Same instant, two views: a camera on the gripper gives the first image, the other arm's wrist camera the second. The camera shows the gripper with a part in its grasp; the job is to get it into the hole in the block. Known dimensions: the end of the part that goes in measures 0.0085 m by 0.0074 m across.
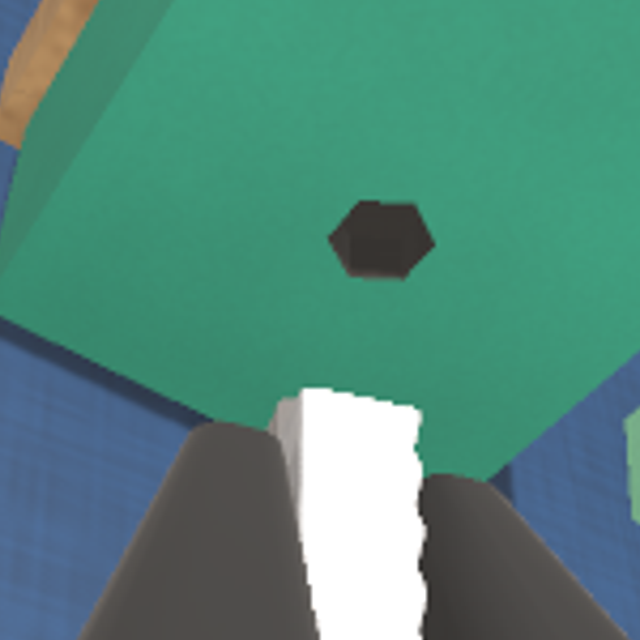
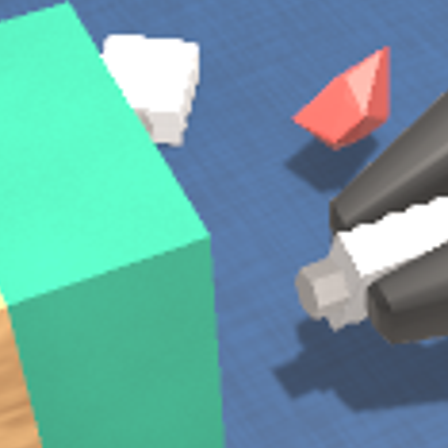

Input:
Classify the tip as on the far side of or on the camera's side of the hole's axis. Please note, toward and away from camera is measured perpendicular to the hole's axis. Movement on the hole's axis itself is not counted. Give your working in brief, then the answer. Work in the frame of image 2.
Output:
Image 2: tip at [306, 294], hole at [159, 316]
Image 1: tip at [319, 428], hole at [381, 241]
Let g be the gap along the axis, d the offset away from image 2's camera, and s the offset downward in image 2
s ≈ 4.4 mm
In image 2 it looks 23.4 mm out along the axis: 0.98 g - 0.2 d = 23.4
In image 1 it looks 12.8 mm out along the axis: 0.61 g + 0.79 d + 0.04 s = 12.8
Solving: g = 23.4 mm, d = -2.1 mm
=> camera's side
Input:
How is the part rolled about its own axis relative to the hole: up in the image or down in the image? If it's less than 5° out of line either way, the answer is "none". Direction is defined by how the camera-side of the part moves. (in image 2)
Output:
down
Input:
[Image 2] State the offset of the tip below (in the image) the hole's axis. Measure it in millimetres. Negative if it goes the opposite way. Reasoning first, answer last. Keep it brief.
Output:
Tip at [306, 294], hole at [159, 316]
Gap along the axis ≈ 23.4 mm
Pushed straight in, it lands at [172, 342]
Its miss has a component of 28.8 px down in the image
Scale that way ≈ 6.51 px/mm
Offset = 28.8 / 6.51 = 4.4 mm
=> 4.4
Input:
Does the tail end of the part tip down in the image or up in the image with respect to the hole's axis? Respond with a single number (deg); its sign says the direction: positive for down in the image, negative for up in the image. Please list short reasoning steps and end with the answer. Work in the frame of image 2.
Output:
Tip at [306, 294]
20 mm back along its center line: [413, 255]
If it were straight, that would be at [416, 254]
The difference has a component of 0.1 px up in the image
At about 6.23 px/mm, that's 0.1 / 6.23 = 0.0 mm
Its tail end leans asin(0.0 / 20) = 0° that way
=> 0
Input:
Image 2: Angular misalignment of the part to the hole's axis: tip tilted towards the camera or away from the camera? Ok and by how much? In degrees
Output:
towards, 4°
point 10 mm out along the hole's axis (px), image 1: [382, 322]
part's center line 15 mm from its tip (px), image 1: [316, 600]
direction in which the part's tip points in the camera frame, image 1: [0.07, -0.84, 0.54]
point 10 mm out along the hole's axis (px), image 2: [217, 296]
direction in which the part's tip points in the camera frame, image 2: [-0.88, 0.37, -0.29]
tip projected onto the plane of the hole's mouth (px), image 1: [325, 224]
